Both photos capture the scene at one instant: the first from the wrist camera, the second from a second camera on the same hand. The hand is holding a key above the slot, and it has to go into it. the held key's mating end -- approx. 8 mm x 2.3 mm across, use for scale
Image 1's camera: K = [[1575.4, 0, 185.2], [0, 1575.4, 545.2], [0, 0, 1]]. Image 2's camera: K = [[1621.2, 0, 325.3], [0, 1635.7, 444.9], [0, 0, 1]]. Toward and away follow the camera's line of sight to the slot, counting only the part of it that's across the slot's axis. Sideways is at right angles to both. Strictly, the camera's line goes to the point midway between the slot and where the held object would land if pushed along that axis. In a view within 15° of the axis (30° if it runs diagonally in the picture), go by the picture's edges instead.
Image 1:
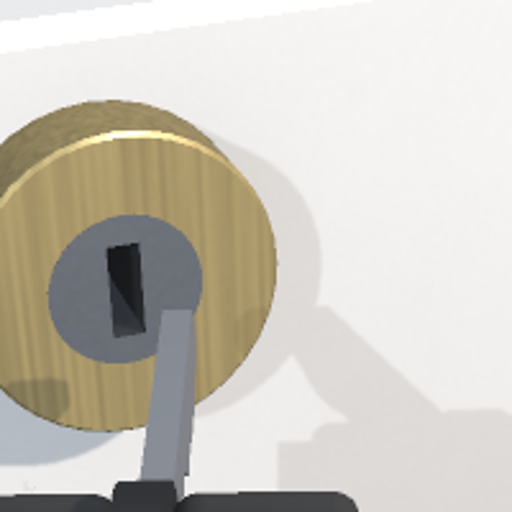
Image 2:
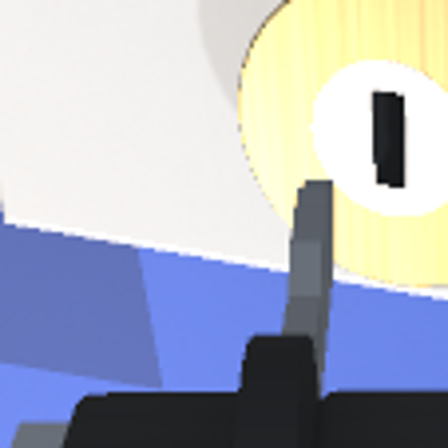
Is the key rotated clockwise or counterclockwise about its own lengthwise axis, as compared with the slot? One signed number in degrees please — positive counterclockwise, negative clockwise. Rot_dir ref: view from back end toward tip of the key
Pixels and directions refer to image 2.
0
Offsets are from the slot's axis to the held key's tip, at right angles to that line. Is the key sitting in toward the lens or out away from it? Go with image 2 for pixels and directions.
out
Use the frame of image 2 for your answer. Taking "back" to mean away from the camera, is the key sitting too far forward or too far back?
too far back
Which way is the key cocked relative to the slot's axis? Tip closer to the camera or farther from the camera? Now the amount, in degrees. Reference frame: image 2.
farther, 13°
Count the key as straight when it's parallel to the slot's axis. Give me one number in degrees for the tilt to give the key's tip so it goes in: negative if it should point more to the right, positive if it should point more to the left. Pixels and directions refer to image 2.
-15°
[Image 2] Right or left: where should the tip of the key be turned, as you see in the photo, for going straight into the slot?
right
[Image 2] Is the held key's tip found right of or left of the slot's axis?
left
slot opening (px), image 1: (126, 291)
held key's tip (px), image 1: (181, 336)
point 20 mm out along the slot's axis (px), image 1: (194, 394)
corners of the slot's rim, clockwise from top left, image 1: (105, 247), (139, 242), (145, 332), (113, 338)
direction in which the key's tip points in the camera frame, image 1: [0.05, -0.58, 0.81]
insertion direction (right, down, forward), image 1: [-0.29, -0.53, 0.80]
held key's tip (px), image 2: (319, 194)
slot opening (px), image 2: (389, 140)
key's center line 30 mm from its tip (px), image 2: (294, 411)
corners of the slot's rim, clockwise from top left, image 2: (371, 89), (405, 93), (407, 189), (374, 184)
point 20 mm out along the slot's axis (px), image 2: (292, 257)
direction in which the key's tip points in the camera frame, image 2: [0.05, -0.58, 0.81]
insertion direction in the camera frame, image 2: [0.39, -0.57, 0.73]
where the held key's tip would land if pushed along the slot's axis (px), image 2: (367, 137)
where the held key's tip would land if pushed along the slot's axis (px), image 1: (147, 287)
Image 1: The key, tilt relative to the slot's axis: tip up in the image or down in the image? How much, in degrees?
up, 2°
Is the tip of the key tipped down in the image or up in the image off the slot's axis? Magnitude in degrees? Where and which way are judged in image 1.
up, 2°
